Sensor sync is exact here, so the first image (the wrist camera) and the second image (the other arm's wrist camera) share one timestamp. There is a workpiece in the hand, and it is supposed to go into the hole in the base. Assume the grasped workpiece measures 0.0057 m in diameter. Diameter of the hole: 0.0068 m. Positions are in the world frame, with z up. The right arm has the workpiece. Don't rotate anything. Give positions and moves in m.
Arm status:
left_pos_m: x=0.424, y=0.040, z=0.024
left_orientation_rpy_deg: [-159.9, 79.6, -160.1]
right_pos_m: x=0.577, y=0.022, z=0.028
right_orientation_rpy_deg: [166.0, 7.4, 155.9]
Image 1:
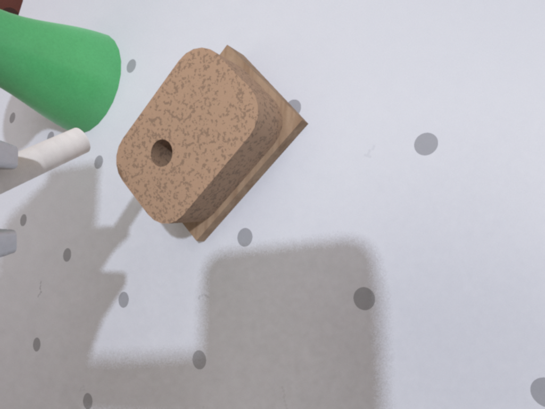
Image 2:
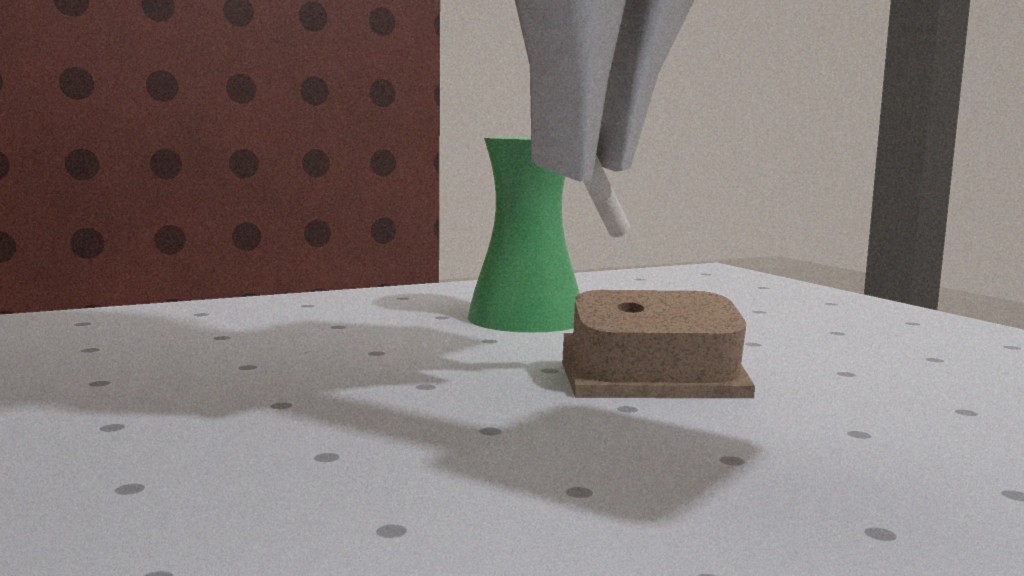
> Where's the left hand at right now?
x=0.424, y=0.040, z=0.024
